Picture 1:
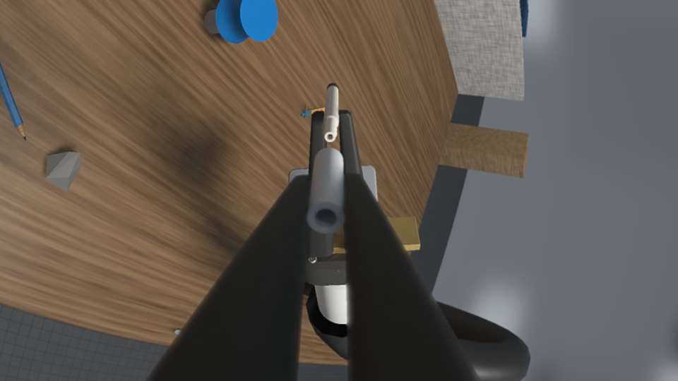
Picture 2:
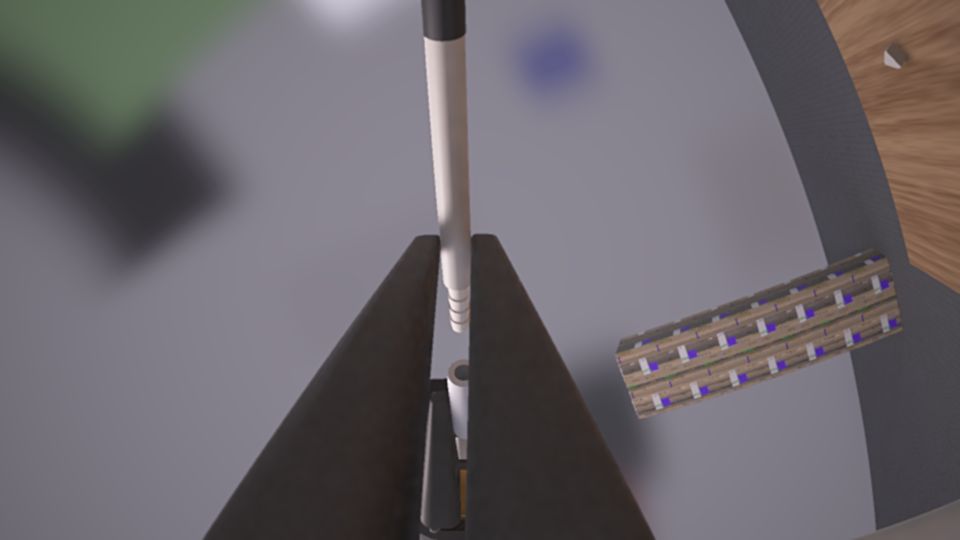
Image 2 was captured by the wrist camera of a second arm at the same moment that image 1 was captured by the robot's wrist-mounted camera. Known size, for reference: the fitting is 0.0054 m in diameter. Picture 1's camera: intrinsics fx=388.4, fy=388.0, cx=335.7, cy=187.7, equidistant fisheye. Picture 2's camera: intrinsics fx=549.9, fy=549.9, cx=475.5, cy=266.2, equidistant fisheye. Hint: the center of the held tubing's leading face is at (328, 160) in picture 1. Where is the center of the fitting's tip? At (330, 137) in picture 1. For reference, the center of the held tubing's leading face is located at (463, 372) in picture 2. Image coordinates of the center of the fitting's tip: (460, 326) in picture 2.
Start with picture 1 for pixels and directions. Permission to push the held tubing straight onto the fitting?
Yes. It's lined up and straight, so push it straight on.
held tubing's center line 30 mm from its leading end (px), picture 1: (326, 203)
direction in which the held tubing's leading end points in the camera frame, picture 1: [0.00, -0.46, 0.89]
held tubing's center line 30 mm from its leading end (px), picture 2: (466, 417)
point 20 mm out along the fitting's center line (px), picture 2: (463, 366)
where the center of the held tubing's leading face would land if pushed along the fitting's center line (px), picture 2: (460, 326)
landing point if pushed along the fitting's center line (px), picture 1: (330, 137)
